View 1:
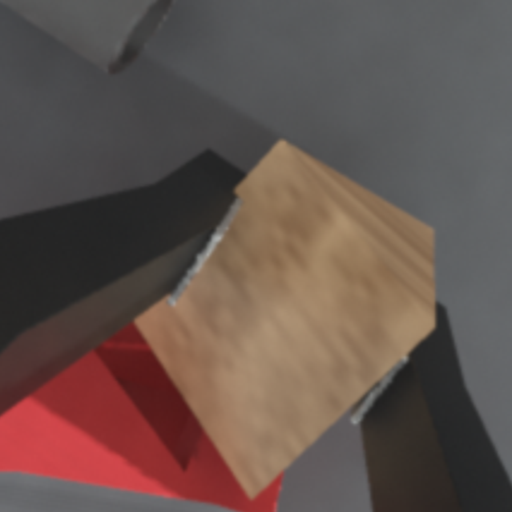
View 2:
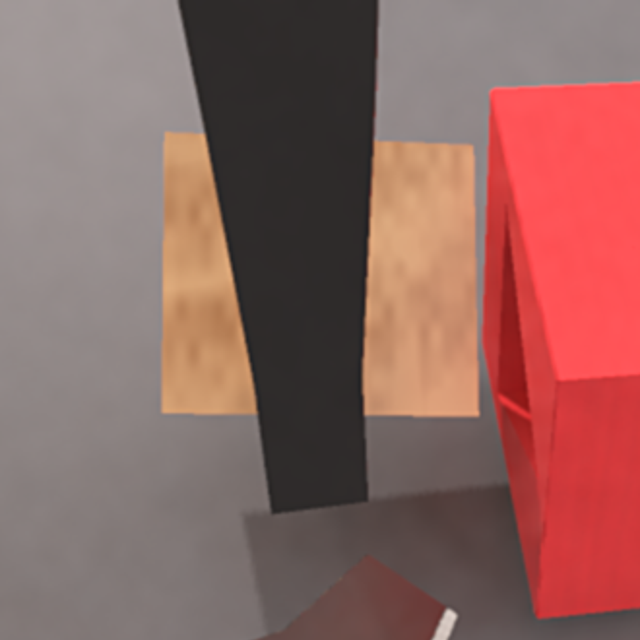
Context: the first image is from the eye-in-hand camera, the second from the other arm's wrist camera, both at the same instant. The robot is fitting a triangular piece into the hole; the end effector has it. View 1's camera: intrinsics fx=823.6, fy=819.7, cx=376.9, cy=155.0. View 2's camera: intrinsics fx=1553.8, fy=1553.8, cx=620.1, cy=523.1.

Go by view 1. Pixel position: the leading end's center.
(225, 388)

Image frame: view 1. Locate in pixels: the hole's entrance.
(160, 370)

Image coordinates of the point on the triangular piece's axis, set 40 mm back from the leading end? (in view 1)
(366, 246)

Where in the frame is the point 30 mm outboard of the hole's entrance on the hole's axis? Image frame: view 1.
(253, 254)

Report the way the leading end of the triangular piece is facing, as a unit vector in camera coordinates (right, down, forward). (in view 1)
[-0.67, 0.70, 0.24]

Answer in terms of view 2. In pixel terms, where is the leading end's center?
(468, 301)

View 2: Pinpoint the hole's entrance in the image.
(512, 357)

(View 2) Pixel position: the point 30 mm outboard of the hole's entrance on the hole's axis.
(313, 372)

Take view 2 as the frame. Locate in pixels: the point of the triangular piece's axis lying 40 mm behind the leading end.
(203, 295)

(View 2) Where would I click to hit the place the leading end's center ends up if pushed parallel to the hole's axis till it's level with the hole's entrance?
(501, 299)

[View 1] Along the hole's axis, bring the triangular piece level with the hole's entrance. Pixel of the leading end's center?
(209, 407)

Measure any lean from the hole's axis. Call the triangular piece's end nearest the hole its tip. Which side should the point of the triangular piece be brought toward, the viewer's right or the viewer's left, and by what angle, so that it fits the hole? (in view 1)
The viewer's right, 5°

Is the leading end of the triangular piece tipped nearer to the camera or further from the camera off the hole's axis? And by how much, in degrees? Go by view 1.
further, 3°

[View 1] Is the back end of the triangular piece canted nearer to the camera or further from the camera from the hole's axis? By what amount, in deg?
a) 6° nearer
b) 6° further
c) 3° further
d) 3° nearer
d

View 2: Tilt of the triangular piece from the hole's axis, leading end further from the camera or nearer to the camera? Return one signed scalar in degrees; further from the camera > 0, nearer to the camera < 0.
-1

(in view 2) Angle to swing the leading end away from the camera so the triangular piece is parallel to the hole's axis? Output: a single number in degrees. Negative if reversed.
1

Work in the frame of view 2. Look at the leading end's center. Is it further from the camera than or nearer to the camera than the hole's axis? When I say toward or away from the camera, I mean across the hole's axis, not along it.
further

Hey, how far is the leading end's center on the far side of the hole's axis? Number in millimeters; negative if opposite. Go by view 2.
7.5
